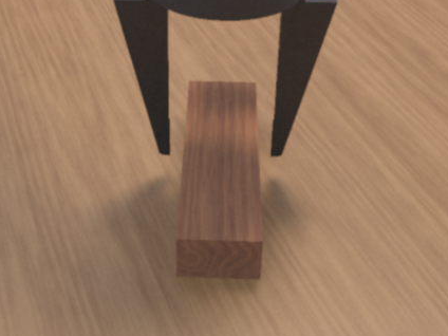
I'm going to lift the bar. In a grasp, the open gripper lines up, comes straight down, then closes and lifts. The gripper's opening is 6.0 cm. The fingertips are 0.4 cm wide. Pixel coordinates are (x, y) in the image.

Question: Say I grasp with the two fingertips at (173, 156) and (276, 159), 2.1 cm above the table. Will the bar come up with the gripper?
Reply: Yes
